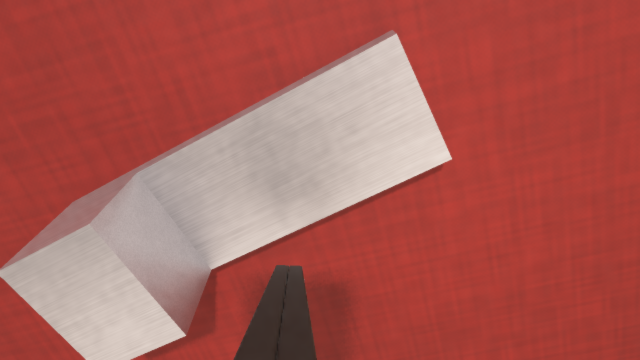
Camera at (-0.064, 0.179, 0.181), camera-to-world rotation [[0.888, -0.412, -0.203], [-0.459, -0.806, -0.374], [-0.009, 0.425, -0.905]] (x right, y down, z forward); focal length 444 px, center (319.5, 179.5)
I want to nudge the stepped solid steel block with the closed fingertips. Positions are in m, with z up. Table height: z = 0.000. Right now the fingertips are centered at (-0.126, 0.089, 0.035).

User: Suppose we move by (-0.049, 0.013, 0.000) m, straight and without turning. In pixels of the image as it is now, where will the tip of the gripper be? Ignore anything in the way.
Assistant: (169, 291)

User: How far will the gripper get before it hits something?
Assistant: About 0.035 m
